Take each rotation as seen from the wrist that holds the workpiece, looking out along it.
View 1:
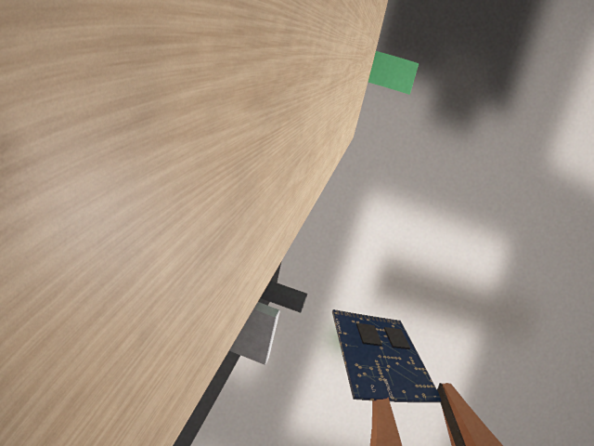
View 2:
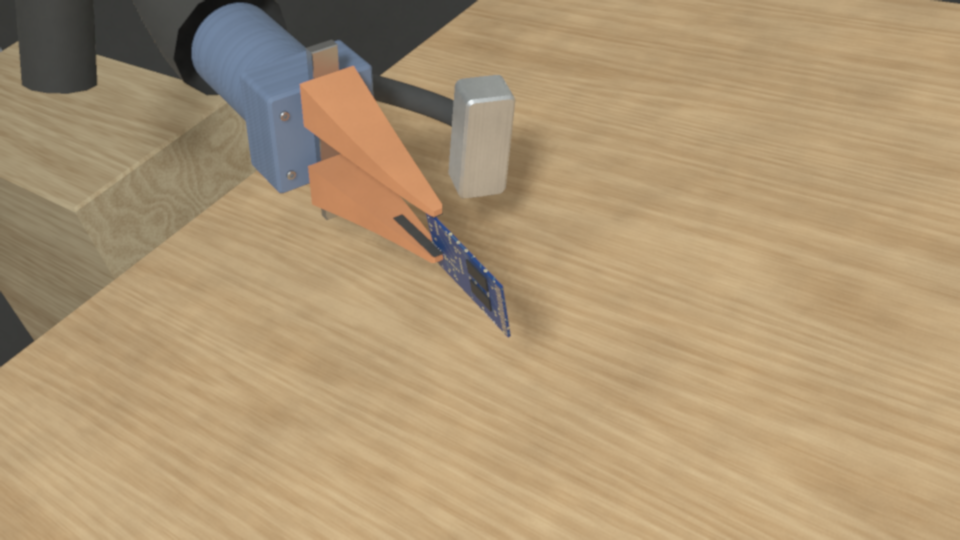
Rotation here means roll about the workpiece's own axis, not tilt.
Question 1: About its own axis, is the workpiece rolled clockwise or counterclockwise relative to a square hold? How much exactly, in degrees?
Clockwise, 12°
